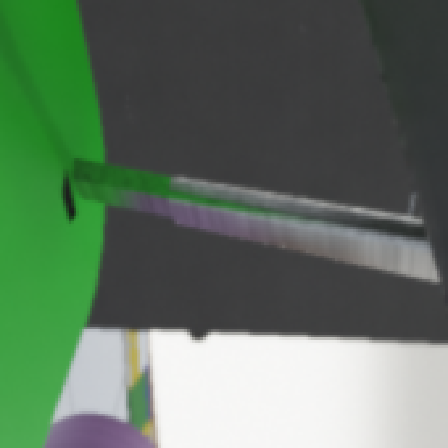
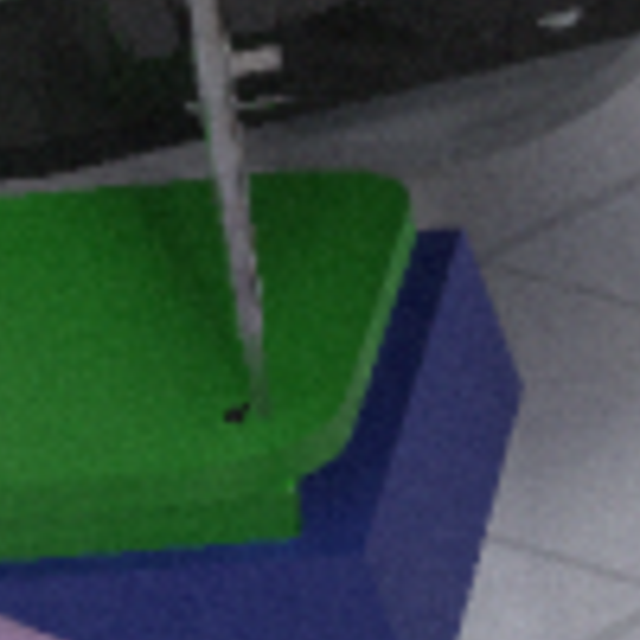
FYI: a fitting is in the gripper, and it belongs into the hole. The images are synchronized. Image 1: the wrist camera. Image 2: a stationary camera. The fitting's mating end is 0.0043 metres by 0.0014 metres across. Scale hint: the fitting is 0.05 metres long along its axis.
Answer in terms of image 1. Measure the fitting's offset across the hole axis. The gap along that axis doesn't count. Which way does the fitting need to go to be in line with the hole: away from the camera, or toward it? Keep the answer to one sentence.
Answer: It needs to go toward the camera.
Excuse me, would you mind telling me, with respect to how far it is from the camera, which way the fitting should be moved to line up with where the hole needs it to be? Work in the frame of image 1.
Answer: Nearer the camera
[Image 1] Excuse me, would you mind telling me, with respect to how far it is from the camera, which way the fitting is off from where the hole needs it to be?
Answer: Too far from the camera
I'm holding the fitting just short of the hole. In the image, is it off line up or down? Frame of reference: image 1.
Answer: up
